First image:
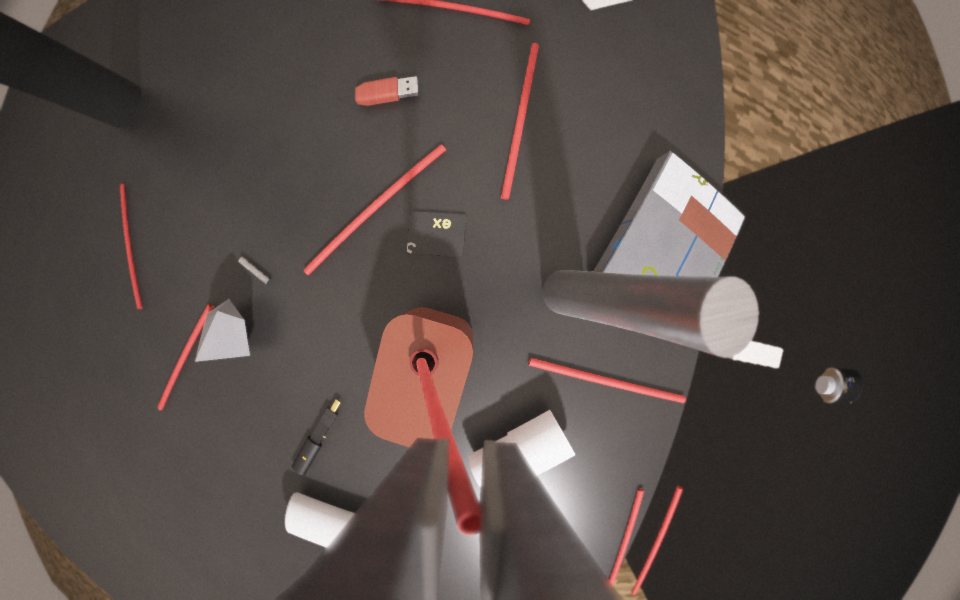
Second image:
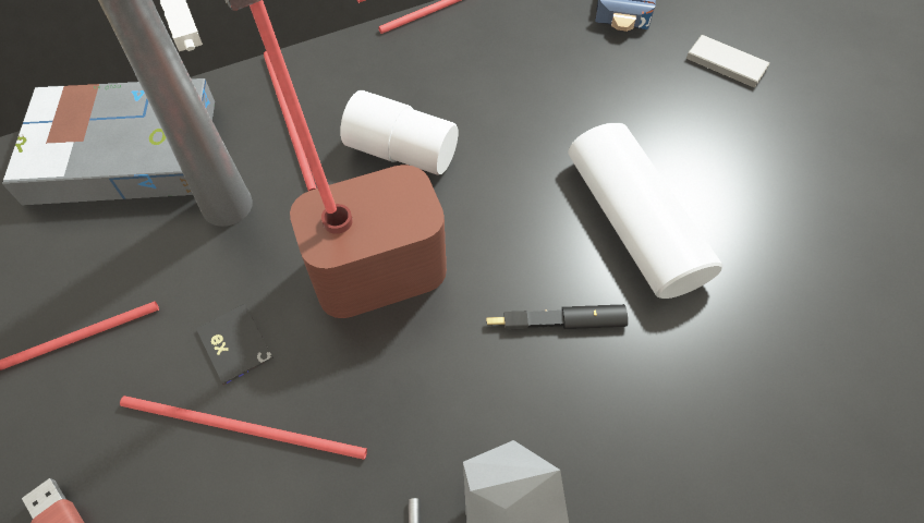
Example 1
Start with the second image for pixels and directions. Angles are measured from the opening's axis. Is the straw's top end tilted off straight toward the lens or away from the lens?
Away from the lens, 11 degrees.

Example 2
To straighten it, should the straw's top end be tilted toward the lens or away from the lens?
Toward the lens, 11 degrees.

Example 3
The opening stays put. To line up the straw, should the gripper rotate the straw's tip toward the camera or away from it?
Rotate the tip 11° away from the camera.

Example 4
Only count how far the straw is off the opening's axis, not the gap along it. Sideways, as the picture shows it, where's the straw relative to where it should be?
Too far left

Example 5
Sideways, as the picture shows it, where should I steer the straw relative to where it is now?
Further right

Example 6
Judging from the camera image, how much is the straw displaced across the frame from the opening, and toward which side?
1 mm toward the left

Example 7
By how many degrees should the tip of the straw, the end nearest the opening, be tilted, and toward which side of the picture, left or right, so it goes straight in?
3° to the left
